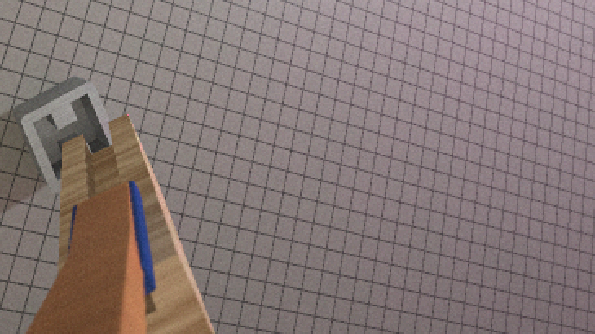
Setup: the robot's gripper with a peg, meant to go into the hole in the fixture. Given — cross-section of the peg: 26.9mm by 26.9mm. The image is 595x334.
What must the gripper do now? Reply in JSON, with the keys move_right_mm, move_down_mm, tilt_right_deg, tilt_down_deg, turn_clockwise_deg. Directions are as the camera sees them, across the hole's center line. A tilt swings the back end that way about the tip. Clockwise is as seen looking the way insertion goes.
{"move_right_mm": -2.9, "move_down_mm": -0.2, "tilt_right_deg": 14, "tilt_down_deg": -6, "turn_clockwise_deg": 0}
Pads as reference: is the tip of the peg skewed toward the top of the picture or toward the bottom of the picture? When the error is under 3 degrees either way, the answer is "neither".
neither
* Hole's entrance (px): (72, 136)
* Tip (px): (109, 161)
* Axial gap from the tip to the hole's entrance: 0.0450 m
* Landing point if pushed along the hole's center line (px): (79, 136)
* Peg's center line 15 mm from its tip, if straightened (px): (122, 172)
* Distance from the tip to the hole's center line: 0.0029 m
